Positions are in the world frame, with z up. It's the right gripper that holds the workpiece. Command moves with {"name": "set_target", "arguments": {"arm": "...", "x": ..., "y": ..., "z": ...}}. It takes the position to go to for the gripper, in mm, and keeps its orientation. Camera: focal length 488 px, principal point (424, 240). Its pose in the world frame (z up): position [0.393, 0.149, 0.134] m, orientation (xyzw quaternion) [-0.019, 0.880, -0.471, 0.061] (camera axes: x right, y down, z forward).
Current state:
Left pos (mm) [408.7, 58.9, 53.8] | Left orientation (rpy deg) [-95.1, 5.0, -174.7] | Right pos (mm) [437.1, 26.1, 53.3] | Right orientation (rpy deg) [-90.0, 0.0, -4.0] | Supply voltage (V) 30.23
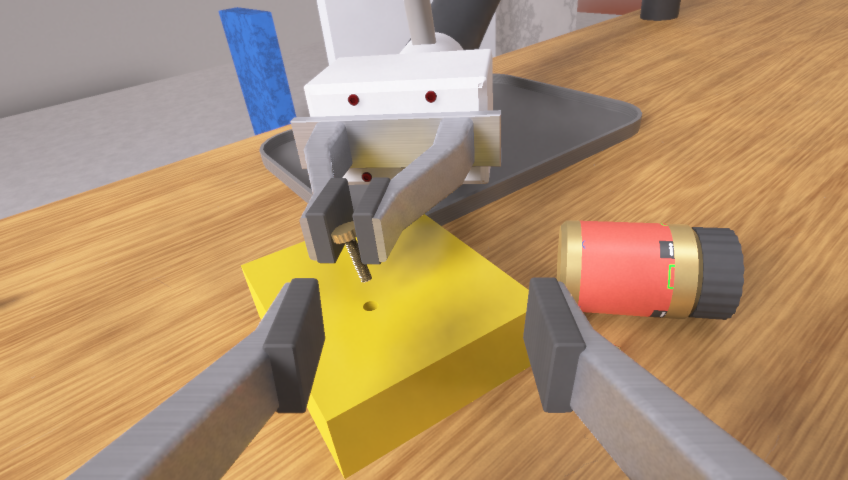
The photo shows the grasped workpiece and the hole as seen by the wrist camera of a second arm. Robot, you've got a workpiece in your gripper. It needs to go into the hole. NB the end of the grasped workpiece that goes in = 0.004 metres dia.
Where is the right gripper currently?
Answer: [437.1, 26.1, 53.3]
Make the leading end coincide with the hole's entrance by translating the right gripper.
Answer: {"name": "set_target", "arguments": {"arm": "right", "x": 436.9, "y": 28.3, "z": 43.7}}
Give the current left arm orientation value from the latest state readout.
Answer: [-95.1, 5.0, -174.7]
